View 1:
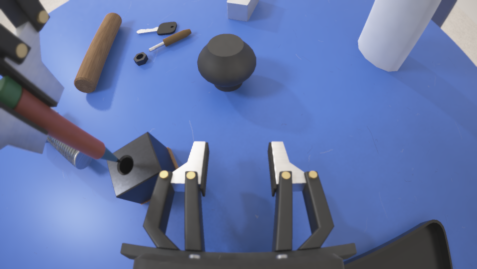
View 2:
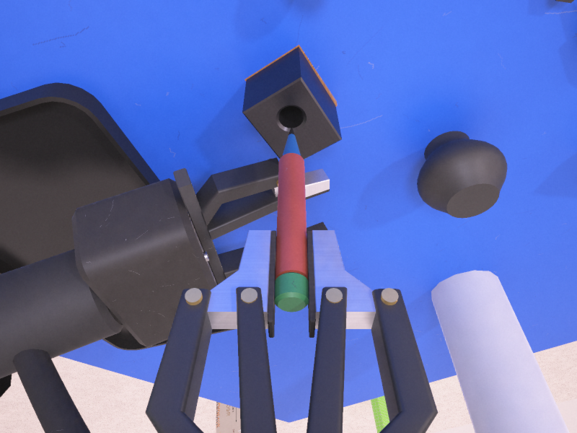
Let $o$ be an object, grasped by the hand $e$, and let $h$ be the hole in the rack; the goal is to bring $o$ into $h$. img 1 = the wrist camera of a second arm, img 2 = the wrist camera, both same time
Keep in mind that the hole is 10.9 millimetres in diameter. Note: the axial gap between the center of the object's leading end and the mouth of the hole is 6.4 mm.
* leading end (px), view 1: (120, 162)
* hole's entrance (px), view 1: (125, 165)
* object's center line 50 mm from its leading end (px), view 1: (61, 129)
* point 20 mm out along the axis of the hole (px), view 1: (105, 154)
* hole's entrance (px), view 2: (291, 118)
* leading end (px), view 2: (291, 128)
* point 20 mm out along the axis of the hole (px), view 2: (292, 145)
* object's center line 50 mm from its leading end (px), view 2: (291, 214)
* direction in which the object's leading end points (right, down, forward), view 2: [0.00, -0.73, 0.69]
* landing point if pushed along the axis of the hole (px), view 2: (291, 120)
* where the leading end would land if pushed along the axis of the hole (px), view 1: (126, 165)
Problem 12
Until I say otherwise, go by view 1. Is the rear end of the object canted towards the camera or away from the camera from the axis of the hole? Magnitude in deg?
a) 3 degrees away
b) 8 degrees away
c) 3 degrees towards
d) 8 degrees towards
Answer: c
